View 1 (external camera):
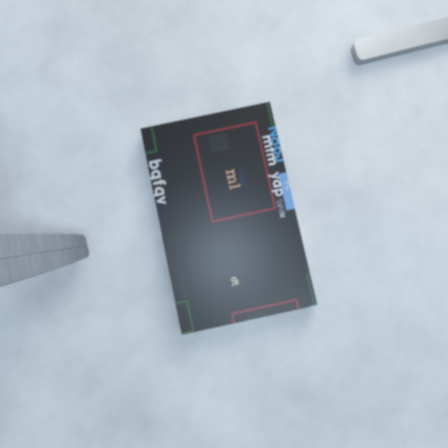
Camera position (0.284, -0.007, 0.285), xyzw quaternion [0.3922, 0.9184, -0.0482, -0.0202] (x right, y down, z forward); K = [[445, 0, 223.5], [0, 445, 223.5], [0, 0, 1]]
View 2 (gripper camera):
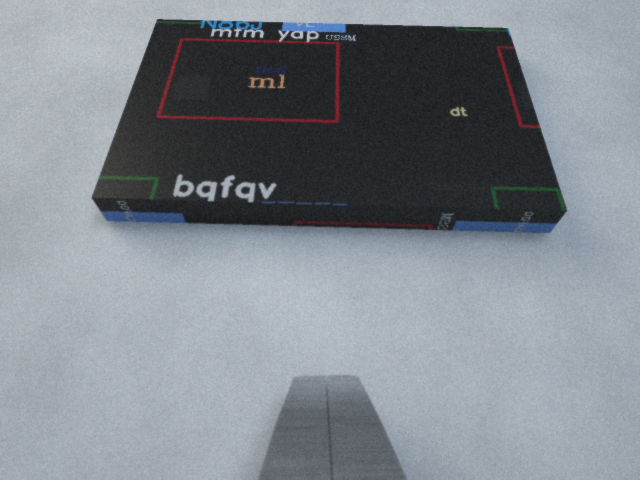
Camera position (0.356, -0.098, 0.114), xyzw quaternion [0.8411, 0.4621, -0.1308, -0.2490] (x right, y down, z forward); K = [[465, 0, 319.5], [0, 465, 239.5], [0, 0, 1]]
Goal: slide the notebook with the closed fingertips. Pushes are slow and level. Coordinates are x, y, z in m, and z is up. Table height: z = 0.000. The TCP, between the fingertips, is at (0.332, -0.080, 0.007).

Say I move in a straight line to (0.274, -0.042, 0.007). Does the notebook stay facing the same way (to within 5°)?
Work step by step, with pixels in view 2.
The push goes from (325, 384) to (327, 157).
In view 2, it goes mostly up.
The center of mass is at (330, 113).
The push's line passes through the center of mass.
Pushing up, through the center of mass, slides it with almost no turn.
Answer: Yes

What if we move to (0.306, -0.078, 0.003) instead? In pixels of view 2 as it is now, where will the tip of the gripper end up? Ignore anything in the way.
(276, 298)

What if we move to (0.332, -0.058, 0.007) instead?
(401, 335)

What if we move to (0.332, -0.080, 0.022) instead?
(329, 360)
